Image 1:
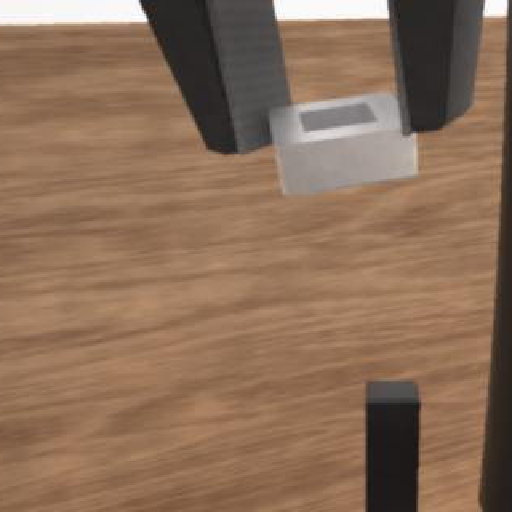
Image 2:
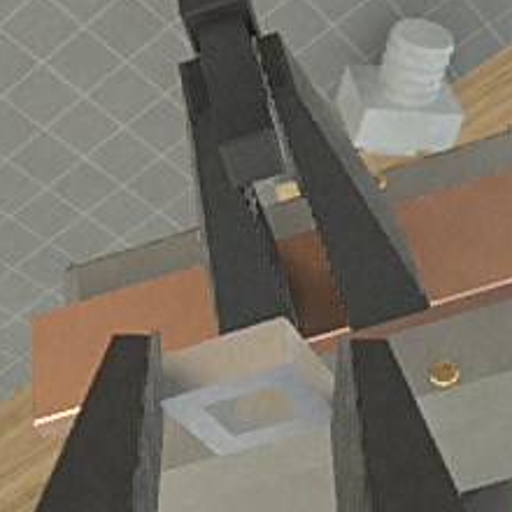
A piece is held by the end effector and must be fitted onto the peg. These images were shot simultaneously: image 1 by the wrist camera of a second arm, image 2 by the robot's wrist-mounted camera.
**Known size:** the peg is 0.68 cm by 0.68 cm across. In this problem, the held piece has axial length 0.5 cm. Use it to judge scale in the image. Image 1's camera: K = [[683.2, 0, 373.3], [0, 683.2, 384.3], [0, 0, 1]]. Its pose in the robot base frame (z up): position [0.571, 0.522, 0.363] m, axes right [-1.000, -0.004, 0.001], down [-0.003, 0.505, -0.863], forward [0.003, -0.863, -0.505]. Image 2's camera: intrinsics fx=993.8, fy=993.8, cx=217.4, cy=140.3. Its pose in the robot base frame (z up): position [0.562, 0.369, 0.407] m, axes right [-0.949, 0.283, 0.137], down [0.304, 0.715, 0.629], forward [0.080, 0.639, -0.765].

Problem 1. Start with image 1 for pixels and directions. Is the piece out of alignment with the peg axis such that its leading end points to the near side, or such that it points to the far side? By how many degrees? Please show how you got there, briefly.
If it were straight, the piece would be seen about 86° from end-on
It's seen about 71° from end-on
Its tail end leans 86 - 71 = 15° to the near side, so its leading end points to the far side
Answer: Far side, 15°
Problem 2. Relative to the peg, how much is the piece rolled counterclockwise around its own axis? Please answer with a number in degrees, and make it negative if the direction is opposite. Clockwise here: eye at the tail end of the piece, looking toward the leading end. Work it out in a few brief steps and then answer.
Across its leading end, its midline runs from [279, 175] to [405, 155]
Matched to the peg, that would run from [279, 171] to [407, 159]
So it's rolled about 9° counterclockwise
Answer: 9
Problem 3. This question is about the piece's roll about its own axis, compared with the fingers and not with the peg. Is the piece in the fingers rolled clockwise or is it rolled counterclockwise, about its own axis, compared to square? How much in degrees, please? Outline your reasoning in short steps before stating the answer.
Across its leading end, its midline runs from [279, 175] to [405, 155]
Square in the fingers, that would run from [283, 165] to [405, 165]
So it's rolled about 25° counterclockwise
Answer: Counterclockwise, 25°
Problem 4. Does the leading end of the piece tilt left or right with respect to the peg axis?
Right
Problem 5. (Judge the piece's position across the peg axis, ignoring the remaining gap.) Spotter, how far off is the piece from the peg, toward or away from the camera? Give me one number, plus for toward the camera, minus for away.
+4.7 mm
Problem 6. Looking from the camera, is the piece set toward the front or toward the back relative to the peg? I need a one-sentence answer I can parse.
It is set toward the front.
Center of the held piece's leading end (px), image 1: [343, 165]
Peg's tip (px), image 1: [392, 389]
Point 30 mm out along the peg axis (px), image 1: [394, 137]
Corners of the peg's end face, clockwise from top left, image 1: [369, 380], [414, 380], [416, 398], [368, 398]
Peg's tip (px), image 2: [253, 160]
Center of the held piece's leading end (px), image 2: [247, 365]
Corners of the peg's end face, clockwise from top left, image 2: [222, 148], [269, 133], [283, 172], [236, 186]
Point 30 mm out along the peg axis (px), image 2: [293, 334]
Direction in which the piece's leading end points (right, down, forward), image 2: [-0.08, -0.73, 0.67]
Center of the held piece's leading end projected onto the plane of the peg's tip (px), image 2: [220, 204]
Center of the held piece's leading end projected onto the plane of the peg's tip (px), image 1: [347, 404]
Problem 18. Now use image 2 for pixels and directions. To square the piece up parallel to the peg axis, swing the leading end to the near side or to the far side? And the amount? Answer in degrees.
Far side, 15°
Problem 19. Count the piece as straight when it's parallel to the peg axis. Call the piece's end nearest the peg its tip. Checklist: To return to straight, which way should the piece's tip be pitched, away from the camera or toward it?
The tip should be pitched 15° away from the camera.
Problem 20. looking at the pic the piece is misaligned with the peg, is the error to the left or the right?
to the left
